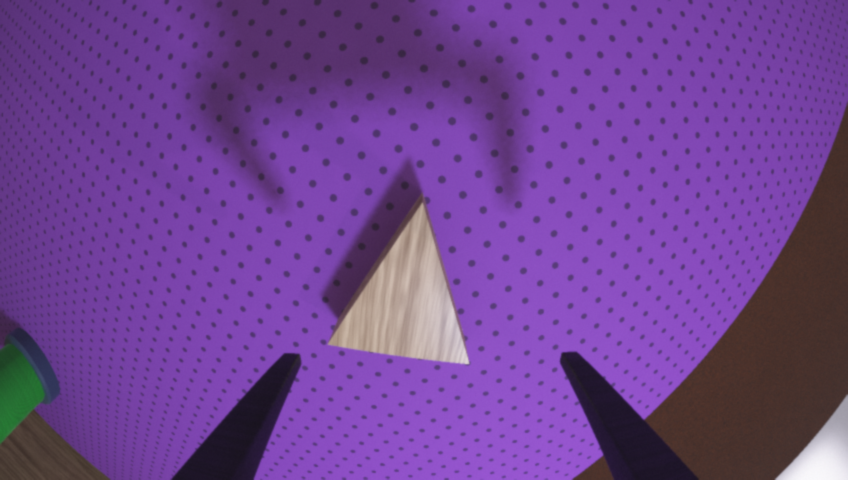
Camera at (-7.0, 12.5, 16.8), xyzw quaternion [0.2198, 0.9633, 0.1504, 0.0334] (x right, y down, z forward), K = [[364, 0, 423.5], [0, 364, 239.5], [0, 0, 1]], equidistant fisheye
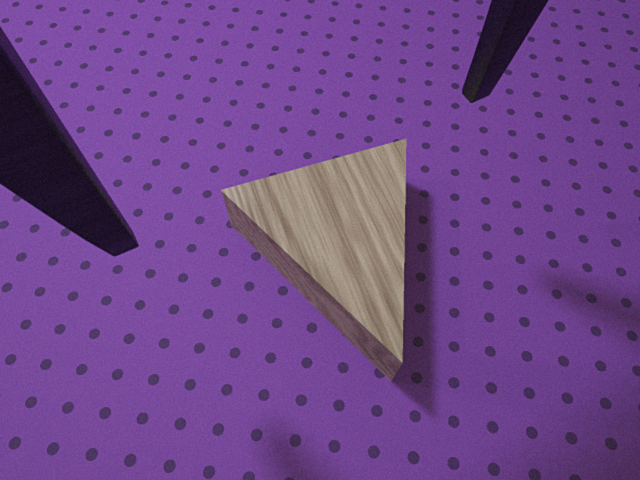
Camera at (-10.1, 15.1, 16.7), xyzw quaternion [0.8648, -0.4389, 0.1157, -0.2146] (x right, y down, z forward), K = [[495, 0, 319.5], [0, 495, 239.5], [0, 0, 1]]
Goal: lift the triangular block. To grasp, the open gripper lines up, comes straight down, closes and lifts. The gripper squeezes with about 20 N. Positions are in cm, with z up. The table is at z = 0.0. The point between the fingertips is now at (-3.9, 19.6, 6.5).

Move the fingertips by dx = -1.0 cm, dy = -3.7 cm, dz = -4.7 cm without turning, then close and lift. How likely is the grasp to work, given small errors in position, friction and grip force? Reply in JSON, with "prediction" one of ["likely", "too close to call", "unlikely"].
{"prediction": "too close to call"}
